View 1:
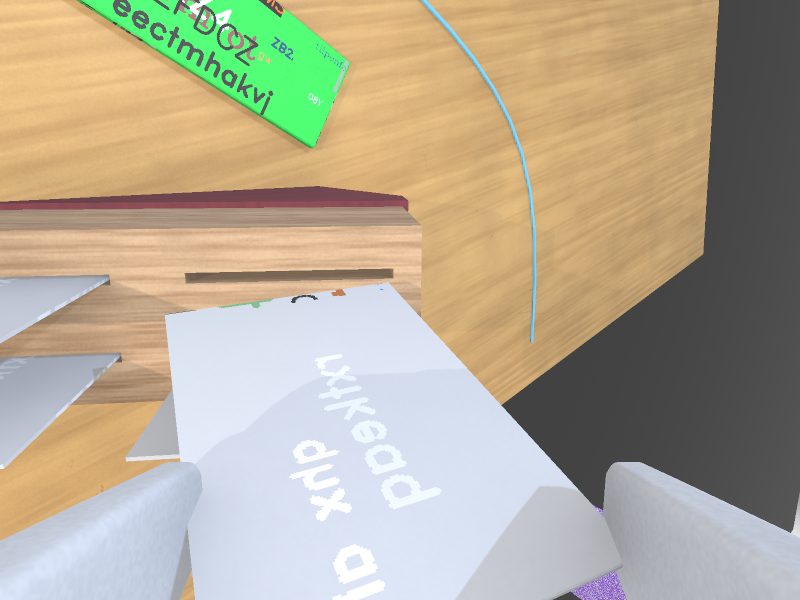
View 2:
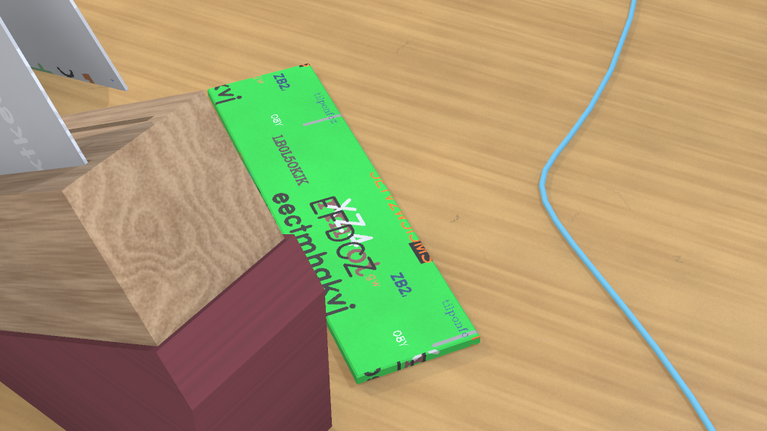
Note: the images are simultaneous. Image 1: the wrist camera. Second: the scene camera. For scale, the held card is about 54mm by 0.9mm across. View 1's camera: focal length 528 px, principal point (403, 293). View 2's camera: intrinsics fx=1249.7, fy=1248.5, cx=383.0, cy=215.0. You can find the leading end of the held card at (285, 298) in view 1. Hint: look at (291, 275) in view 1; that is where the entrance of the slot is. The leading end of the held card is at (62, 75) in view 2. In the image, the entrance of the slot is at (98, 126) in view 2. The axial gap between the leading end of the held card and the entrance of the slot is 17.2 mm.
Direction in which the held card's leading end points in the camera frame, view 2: [0.32, 0.67, 0.67]
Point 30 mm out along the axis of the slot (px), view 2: (42, 31)
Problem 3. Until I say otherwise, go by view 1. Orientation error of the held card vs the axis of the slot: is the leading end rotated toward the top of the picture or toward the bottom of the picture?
Up
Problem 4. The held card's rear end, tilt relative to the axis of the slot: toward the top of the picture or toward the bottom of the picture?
Down
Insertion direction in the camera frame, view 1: [-0.12, -0.27, 0.96]
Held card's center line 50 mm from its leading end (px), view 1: (355, 432)
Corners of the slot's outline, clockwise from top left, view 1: (184, 272), (393, 268), (393, 278), (185, 283)
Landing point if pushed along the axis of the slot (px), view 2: (94, 129)
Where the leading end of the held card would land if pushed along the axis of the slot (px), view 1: (291, 280)
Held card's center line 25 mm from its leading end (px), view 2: (15, 4)
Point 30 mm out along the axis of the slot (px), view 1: (279, 308)
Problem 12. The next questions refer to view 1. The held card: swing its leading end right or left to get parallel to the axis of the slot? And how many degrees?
Right, 18 degrees
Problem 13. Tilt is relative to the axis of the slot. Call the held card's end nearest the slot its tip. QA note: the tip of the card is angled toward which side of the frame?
Left
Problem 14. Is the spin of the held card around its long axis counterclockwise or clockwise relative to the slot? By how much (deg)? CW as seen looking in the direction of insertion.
0 degrees
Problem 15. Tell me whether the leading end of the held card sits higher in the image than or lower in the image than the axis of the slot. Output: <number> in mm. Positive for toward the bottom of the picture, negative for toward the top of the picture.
+1.4
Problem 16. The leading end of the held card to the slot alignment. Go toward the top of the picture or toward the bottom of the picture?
Up
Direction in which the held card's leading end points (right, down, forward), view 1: [-0.41, -0.44, 0.80]
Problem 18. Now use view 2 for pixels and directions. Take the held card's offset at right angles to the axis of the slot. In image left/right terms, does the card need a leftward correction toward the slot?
No
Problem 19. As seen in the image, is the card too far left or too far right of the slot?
Too far left
